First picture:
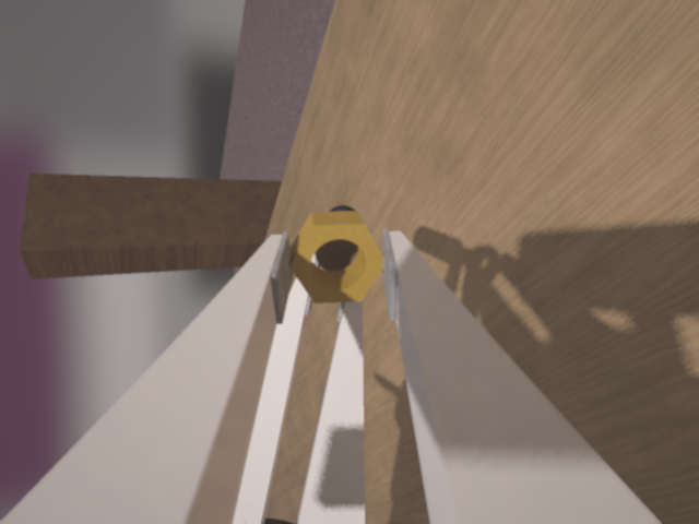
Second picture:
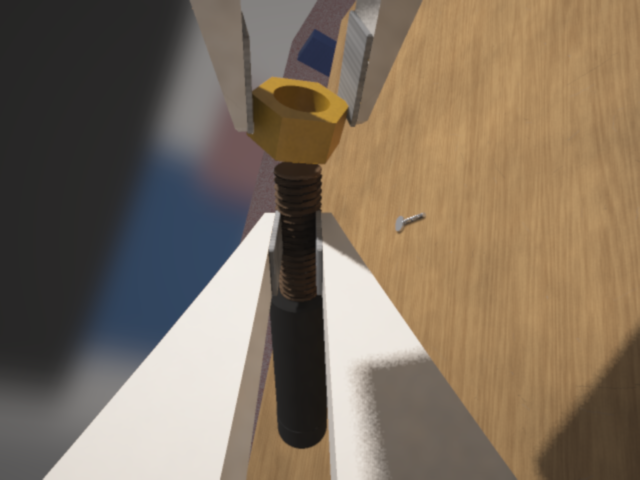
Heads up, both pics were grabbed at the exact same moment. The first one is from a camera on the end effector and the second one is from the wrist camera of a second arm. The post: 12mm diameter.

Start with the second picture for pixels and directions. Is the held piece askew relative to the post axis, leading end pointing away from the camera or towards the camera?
away
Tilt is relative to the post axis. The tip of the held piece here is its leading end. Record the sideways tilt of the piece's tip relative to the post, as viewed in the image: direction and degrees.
Left, 11°
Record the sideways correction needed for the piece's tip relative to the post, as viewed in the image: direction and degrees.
Right, 11°
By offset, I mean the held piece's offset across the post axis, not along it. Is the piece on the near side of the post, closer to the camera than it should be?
No
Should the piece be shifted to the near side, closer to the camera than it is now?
Yes
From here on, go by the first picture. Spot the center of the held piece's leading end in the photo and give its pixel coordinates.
[333, 248]
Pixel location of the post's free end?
[336, 251]
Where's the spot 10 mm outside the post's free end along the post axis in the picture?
[335, 257]
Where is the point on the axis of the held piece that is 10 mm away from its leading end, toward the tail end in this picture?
[338, 264]
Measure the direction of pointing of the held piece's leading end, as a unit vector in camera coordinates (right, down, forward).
[-0.13, -0.39, 0.91]
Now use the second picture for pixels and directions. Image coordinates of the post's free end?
[297, 167]
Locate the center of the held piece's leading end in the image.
[294, 140]
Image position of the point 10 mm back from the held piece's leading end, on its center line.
[301, 99]
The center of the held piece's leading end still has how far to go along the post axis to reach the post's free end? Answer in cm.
0.6 cm
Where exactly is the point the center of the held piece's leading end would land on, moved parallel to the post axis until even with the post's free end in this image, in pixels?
[294, 165]
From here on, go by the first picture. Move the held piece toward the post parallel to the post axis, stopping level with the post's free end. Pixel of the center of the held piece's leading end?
[334, 245]
